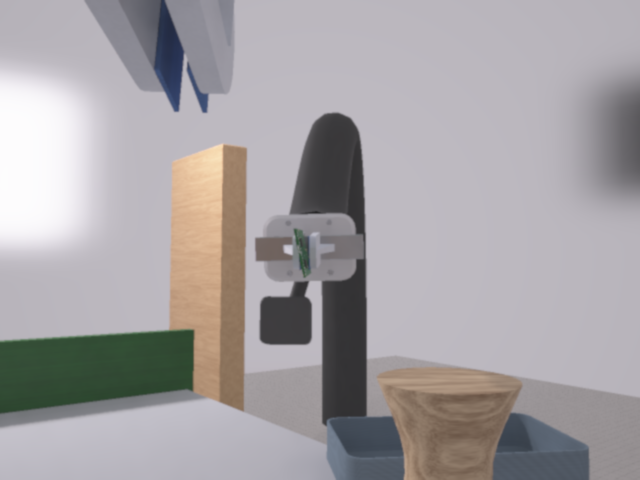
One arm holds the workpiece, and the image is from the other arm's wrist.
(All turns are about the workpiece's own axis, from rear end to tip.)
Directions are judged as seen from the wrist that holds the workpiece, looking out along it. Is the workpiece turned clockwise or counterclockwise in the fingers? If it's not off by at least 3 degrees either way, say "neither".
Clockwise
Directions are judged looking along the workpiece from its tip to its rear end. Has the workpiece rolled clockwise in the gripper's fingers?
No
